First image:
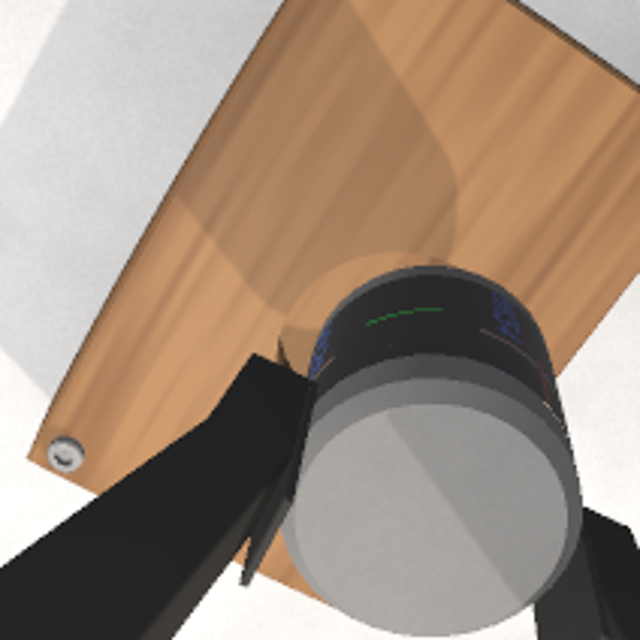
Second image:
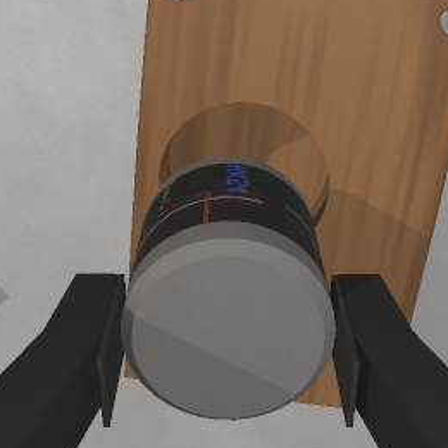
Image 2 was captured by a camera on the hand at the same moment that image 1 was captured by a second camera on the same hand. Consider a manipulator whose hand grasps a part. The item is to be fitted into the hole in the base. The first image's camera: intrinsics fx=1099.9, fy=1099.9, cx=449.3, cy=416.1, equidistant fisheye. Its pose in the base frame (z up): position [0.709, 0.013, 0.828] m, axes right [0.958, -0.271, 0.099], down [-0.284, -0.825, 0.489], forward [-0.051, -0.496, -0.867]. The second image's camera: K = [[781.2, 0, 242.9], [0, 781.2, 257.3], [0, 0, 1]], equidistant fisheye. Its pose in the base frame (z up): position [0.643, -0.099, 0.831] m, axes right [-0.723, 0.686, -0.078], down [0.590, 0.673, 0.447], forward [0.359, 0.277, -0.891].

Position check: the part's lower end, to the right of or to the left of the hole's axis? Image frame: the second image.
Left
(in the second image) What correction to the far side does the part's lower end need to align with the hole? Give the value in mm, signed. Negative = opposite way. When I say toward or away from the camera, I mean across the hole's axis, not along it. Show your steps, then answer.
The second image: leading end at [228, 232], hole at [243, 184]
The first image: leading end at [430, 373], hole at [394, 362]
Let g be the gap along the axis, d the offset away from the second image's camera, and s the offset to the right in the second image
s ≈ -0.9 mm
In the second image it looks 10.3 mm out along the axis: 0.37 g + 0.93 d + 0.01 s = 10.3
In the first image it looks 2.2 mm out along the axis: 0.45 g - 0.64 d - 0.63 s = 2.2
Solving: g = 12.4 mm, d = 6.2 mm
Final answer: -6.2
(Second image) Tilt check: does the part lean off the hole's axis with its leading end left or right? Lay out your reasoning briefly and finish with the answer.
Leading end at [228, 232]
30 mm back along its center line: [228, 306]
If it were straight, that would be at [211, 305]
The difference has a component of 16.2 px right
At about 5.82 px/mm, that's 16.2 / 5.82 = 2.8 mm
Its rear end leans asin(2.8 / 30) = 5° that way, so its leading end points left
Final answer: Left
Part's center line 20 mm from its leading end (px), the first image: [430, 438]
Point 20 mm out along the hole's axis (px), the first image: [402, 426]
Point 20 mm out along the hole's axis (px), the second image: [235, 222]
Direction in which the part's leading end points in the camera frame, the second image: [-0.02, -0.45, 0.89]
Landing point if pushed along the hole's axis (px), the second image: [233, 209]
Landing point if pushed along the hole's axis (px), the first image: [423, 337]
